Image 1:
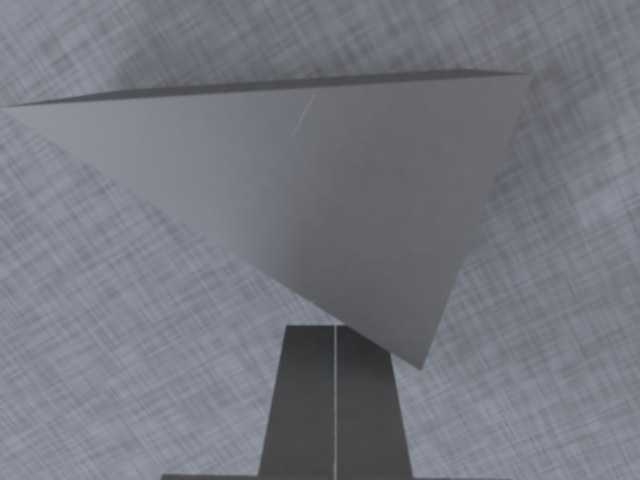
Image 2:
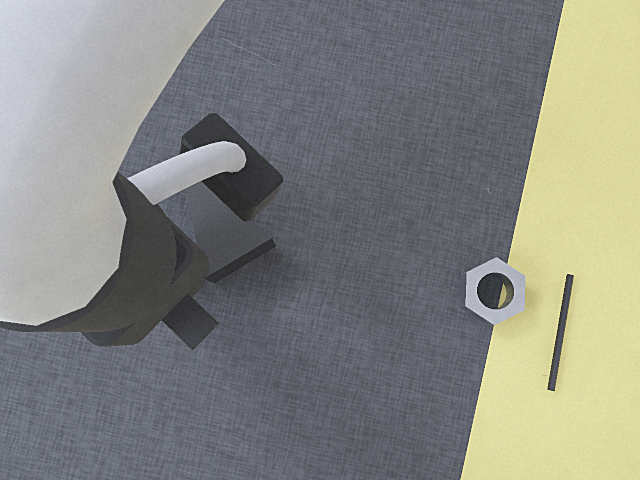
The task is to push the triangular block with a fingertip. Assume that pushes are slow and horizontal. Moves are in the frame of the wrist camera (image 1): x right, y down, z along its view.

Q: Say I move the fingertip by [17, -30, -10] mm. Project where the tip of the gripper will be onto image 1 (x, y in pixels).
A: [420, 229]

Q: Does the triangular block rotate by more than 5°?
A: Yes.

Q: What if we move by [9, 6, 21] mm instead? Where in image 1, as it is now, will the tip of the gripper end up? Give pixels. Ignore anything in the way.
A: [367, 370]
